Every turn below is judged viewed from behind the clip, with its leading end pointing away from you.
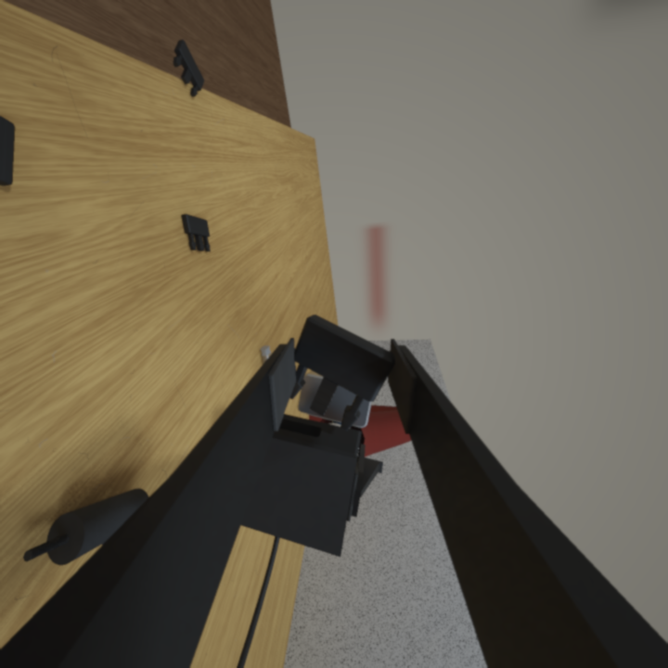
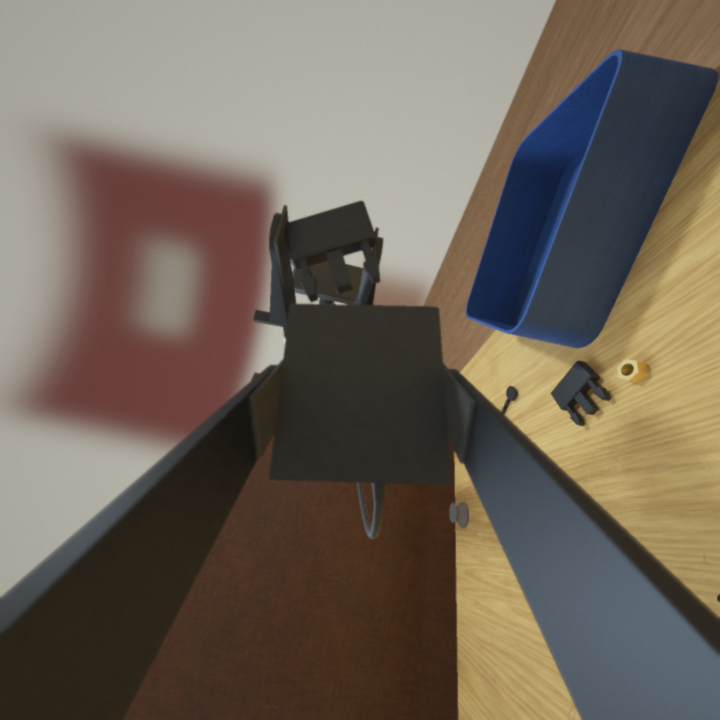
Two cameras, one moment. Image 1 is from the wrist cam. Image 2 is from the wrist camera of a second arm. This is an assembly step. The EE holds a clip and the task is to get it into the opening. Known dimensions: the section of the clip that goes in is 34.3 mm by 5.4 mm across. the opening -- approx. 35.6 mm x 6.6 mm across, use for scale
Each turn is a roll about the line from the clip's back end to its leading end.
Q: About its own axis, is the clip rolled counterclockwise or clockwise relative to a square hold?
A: Clockwise
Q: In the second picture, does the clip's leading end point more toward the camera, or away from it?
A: Toward
